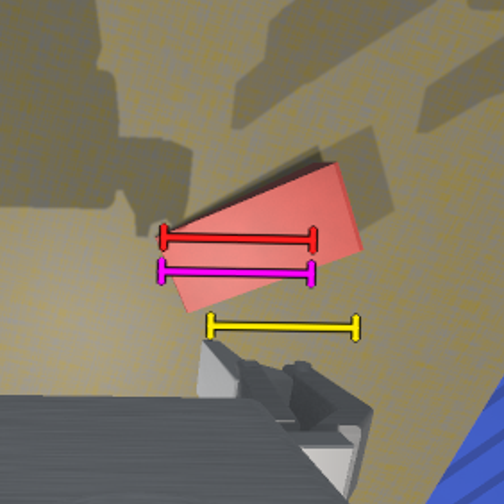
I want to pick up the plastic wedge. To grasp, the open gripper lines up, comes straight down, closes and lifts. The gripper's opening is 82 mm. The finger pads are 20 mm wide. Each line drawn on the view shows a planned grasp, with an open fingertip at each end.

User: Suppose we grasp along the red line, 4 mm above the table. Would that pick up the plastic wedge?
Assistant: No.
